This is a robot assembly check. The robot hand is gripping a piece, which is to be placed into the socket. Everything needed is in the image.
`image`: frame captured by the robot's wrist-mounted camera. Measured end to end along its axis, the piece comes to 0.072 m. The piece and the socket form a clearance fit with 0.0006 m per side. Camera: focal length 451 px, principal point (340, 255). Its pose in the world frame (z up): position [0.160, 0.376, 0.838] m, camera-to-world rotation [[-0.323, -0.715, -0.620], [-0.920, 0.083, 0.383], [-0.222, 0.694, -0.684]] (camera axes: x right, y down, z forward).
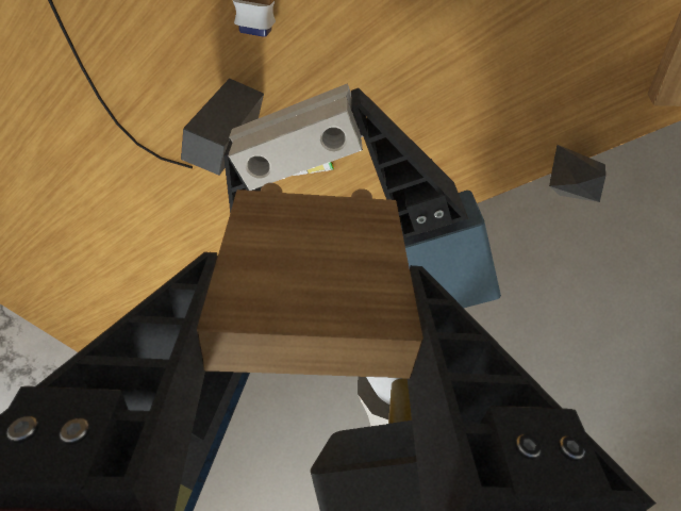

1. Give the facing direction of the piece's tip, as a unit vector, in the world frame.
[0.00, 0.25, -0.97]
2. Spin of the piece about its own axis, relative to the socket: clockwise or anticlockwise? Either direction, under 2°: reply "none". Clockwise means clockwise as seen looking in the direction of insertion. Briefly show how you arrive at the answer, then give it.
Across its tip, its midline runs from (261, 190) to (371, 197)
Matched to the socket, that would run from (267, 211) to (369, 176)
So it's rolled about 26° clockwise
Answer: Clockwise
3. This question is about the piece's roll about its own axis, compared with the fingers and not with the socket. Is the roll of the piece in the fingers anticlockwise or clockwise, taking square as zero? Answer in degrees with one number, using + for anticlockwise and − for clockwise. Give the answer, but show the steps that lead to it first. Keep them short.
Across its tip, its midline runs from (261, 190) to (371, 197)
Square in the fingers, that would run from (261, 189) to (371, 198)
So it's rolled about 1° anticlockwise
Answer: 1
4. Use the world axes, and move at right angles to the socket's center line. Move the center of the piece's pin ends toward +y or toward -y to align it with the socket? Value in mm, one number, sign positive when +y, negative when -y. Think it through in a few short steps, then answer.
Move to the right ≈ -9.5 mm, along [-0.43, -0.87, -0.23]
Move away from the viewer ≈ -3.6 mm, along [-0.90, 0.42, 0.11]
y: -9.5 × -0.87 + -3.6 × 0.42 = 6.8 mm
Answer: 6.8
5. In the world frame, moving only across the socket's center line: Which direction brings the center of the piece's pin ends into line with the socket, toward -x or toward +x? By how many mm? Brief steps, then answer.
Move to the right ≈ -9.5 mm, along [-0.43, -0.87, -0.23]
Move away from the viewer ≈ -3.6 mm, along [-0.90, 0.42, 0.11]
x: -9.5 × -0.43 + -3.6 × -0.9 = 7.3 mm
Answer: +x, 7.3 mm
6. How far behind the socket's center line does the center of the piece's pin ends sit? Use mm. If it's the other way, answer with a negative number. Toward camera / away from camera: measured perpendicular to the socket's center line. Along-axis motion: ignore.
3.6
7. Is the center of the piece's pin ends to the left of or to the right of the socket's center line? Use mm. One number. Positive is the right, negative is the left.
9.5
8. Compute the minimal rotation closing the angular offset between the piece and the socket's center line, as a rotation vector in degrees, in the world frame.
[0, 0, 0]
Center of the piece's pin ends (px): (317, 194)
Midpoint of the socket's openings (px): (295, 153)
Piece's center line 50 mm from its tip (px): (312, 291)
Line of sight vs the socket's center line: 28°
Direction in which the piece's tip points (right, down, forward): [-0.02, -0.65, 0.76]
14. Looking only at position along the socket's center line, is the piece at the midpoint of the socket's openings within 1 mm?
No
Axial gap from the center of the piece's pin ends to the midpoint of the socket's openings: 22.6 mm
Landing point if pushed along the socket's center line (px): (318, 163)
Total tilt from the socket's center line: 0°
